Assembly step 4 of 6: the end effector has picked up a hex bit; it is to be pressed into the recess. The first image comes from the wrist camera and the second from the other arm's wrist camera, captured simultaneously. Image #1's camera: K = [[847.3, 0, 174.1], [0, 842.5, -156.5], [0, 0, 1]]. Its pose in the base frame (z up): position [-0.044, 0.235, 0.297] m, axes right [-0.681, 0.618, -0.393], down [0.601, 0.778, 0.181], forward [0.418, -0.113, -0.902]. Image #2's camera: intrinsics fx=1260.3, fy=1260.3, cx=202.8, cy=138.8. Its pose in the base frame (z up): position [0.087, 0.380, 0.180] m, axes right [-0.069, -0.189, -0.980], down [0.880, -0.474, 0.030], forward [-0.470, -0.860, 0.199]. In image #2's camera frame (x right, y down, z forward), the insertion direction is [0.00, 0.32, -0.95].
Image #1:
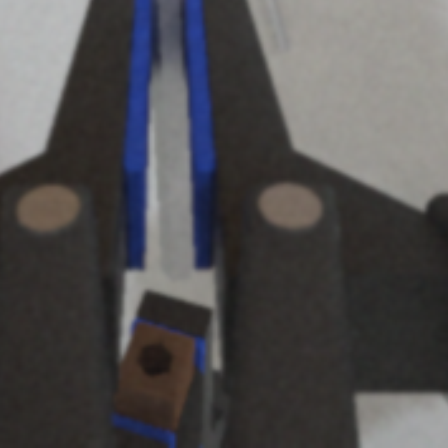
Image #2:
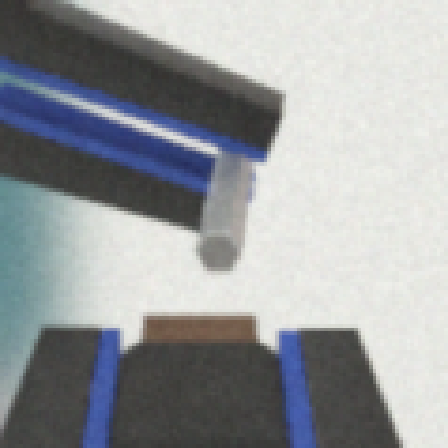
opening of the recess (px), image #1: (155, 357)
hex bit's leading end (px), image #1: (179, 269)
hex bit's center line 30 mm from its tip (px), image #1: (170, 77)
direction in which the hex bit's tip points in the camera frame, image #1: [0.04, 0.95, 0.30]
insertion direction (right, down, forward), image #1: [-0.01, 0.92, 0.39]
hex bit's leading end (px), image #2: (218, 253)
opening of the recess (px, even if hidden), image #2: (199, 358)
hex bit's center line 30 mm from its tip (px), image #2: (233, 172)
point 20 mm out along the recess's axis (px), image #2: (200, 264)
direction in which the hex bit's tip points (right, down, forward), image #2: [-0.07, 0.24, -0.97]
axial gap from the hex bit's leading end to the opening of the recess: 16 mm
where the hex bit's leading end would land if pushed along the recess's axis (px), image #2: (220, 329)
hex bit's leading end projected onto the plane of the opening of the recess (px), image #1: (178, 352)
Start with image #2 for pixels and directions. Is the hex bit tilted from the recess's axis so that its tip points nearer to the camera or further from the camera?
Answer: nearer
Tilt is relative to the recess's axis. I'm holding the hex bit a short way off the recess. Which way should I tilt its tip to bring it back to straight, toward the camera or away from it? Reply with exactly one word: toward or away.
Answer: away
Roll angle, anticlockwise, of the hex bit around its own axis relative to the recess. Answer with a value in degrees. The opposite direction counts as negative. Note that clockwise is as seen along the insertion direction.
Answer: -4
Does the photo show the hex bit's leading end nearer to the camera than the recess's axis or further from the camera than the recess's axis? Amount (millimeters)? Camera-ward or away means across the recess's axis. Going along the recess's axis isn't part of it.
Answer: nearer, 3 mm
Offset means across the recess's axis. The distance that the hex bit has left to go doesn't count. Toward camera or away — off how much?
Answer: 3 mm toward the camera.
